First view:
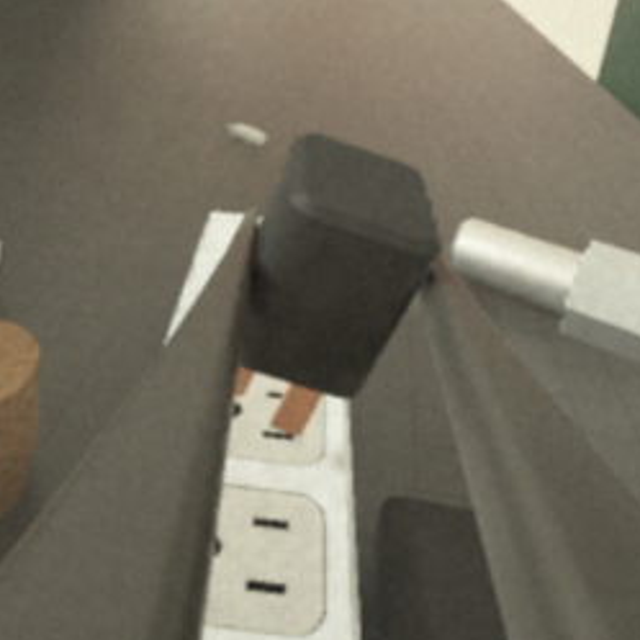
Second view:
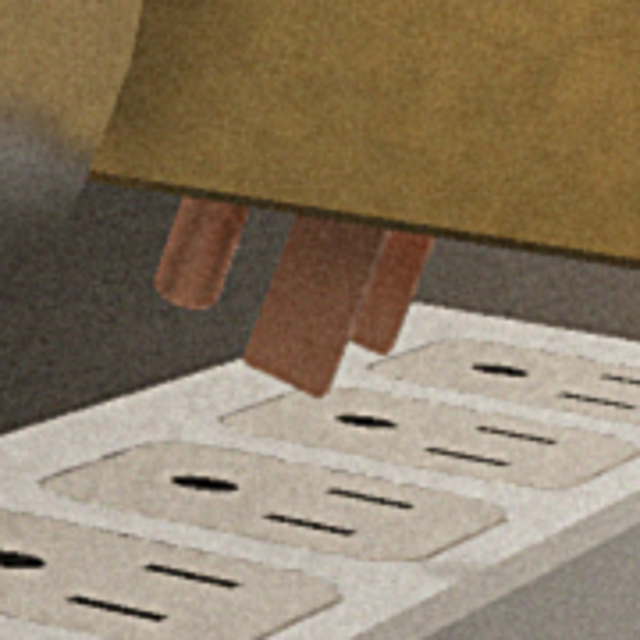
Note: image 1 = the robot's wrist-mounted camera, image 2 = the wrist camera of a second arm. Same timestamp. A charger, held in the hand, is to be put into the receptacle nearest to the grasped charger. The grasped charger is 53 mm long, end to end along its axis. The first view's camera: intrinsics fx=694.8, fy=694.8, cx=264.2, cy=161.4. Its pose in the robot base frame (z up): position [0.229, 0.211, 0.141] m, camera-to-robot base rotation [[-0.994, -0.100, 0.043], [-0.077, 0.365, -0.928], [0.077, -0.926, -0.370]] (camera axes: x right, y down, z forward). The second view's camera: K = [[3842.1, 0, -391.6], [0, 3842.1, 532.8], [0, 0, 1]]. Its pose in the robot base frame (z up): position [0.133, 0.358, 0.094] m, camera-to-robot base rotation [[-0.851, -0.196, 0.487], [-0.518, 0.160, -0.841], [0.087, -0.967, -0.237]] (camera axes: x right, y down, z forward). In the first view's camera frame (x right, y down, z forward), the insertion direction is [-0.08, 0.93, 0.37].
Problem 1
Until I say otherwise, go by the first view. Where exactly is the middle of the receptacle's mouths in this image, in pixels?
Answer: [257, 412]
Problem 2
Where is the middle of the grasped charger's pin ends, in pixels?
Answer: [262, 397]
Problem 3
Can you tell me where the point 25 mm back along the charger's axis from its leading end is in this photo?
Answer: [306, 307]
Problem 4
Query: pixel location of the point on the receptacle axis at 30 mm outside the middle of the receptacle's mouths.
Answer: [267, 298]
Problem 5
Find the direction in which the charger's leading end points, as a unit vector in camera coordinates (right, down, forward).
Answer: [-0.33, 0.82, 0.47]
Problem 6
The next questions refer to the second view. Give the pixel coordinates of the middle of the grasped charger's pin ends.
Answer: [254, 330]
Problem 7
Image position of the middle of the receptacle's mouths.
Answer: [276, 498]
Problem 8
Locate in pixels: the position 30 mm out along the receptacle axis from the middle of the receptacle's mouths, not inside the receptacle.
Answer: [328, 105]
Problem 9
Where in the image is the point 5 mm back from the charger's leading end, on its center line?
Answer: [276, 269]
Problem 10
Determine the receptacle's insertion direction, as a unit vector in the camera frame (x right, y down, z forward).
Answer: [-0.09, 0.97, 0.24]
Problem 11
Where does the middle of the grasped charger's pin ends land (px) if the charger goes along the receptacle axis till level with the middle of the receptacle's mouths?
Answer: [228, 526]
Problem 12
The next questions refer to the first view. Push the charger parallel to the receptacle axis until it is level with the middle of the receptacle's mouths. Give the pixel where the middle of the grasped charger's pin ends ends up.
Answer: [257, 453]
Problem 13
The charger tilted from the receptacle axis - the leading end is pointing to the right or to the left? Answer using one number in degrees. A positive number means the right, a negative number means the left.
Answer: -15
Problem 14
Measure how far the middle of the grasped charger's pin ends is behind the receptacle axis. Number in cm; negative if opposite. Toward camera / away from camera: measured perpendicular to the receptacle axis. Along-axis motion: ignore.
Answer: -1.21
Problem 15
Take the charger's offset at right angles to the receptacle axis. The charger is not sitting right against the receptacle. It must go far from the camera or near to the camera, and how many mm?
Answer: Far from the camera, by 12.1 mm.
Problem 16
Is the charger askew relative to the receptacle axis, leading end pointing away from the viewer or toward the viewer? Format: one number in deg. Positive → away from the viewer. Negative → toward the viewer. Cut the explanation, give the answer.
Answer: 7
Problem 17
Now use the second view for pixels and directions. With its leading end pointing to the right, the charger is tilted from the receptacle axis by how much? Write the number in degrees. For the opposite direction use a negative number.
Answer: -12
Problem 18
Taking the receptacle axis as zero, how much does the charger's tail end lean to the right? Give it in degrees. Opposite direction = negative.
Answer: 12
